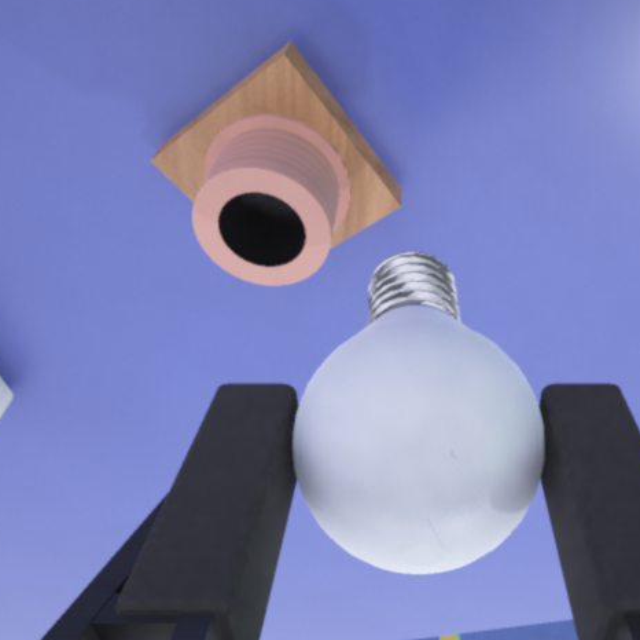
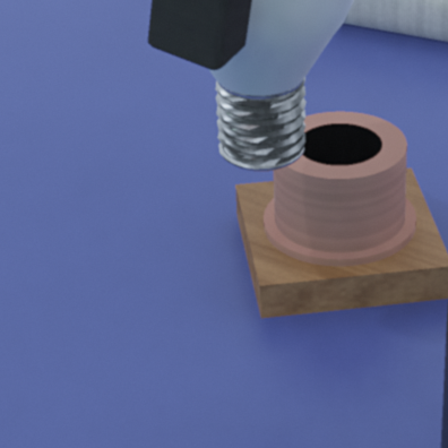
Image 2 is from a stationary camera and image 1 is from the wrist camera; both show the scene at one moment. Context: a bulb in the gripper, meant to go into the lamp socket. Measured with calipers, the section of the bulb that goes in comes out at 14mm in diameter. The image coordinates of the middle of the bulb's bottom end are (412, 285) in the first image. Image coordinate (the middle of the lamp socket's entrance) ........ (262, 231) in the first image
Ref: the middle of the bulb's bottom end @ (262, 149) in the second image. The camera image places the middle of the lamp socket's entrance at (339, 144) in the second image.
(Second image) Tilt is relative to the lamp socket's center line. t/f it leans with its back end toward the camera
true
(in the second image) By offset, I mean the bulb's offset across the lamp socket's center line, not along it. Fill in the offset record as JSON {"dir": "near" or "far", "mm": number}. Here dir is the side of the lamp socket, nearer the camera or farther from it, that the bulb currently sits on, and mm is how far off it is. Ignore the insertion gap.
{"dir": "near", "mm": 22.7}
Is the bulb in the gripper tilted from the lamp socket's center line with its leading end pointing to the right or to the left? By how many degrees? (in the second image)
left, 1°
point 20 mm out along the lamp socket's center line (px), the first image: (235, 305)
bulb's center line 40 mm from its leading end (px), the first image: (421, 502)
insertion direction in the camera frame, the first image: [0.01, -0.70, 0.72]
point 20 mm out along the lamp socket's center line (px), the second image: (339, 39)
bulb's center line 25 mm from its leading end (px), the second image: (258, 7)
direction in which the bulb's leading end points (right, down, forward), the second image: [0.00, 0.79, 0.61]
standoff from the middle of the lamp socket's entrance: 12.3 mm
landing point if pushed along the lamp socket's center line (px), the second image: (264, 215)
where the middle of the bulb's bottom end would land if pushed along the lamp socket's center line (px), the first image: (413, 242)
